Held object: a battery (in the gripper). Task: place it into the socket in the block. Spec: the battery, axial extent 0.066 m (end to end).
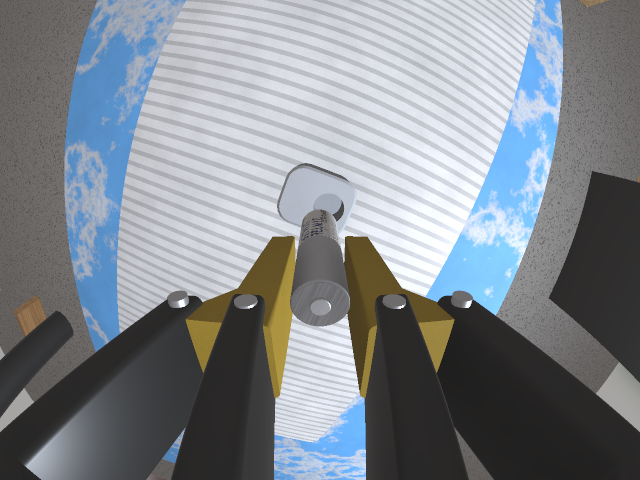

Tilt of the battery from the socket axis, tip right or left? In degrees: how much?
0°
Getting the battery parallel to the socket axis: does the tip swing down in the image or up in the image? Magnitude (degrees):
Down, 5°
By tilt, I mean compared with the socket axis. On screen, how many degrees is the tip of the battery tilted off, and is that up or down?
5°, up
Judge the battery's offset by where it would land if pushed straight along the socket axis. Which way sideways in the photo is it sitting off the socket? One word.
left
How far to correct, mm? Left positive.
-6 mm
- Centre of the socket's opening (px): [328, 208]
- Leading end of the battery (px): [319, 226]
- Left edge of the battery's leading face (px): [301, 226]
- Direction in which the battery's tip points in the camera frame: [-0.01, -0.41, 0.91]
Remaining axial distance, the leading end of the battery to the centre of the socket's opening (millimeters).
Unclear when looking along the axis: roughly 25 to 44 mm. A look from the side would settle it.
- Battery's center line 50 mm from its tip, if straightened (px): [318, 266]
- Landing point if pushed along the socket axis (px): [319, 209]
